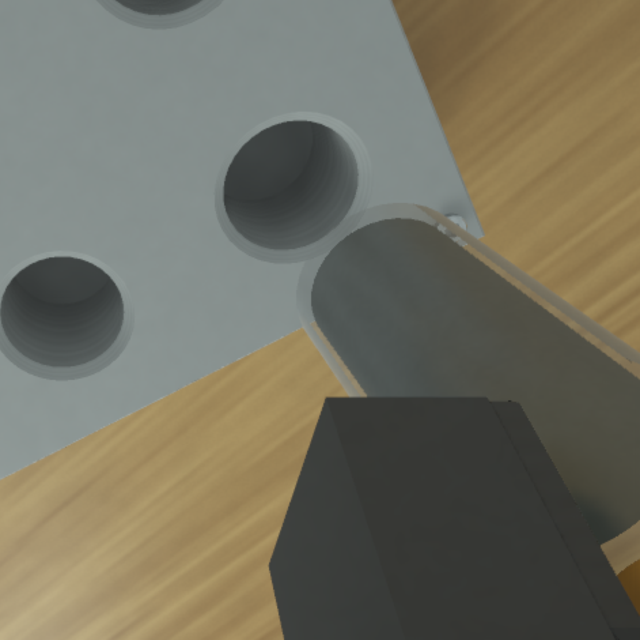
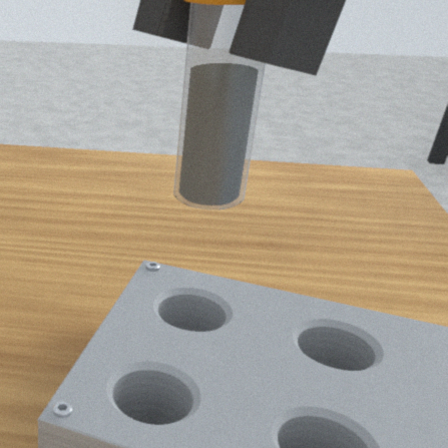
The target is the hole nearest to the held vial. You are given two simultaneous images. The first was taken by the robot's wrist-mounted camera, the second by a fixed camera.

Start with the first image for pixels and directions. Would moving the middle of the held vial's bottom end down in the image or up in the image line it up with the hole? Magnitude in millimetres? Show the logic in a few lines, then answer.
Tip at (379, 283), hole at (293, 191)
Gap along the axis ≈ 45.4 mm
Pushed straight in, it lands at (289, 179)
Its miss has a component of 12.1 px up in the image
Scale that way ≈ 5.35 px/mm
Offset = 12.1 / 5.35 = 2.3 mm
Final answer: down, 2.3 mm

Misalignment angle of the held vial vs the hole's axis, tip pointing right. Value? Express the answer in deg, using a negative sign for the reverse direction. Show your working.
Tip at (379, 283)
30 mm back along its center line: (504, 411)
If it were straight, that would be at (493, 414)
The difference has a component of 10.8 px right
At about 10.44 px/mm, that's 10.8 / 10.44 = 1.0 mm
Its rear end leans asin(1.0 / 30) = 2° that way, so its tip points left
Final answer: -2
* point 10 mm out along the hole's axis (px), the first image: (308, 209)
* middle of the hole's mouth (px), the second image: (192, 308)
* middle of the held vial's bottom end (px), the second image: (208, 197)
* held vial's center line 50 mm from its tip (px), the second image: (228, 31)
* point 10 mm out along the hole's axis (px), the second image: (196, 285)
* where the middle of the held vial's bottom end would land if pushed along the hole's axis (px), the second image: (189, 311)
